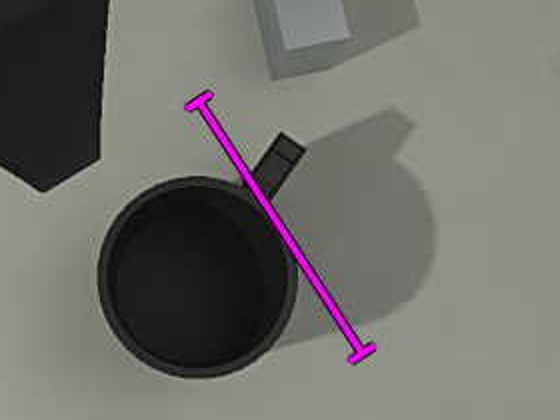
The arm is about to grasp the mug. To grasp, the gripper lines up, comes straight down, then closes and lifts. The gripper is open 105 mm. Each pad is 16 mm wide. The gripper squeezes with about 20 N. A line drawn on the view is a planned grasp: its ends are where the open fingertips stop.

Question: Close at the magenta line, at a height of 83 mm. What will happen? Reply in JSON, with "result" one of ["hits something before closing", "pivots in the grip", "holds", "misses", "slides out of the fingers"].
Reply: {"result": "slides out of the fingers"}
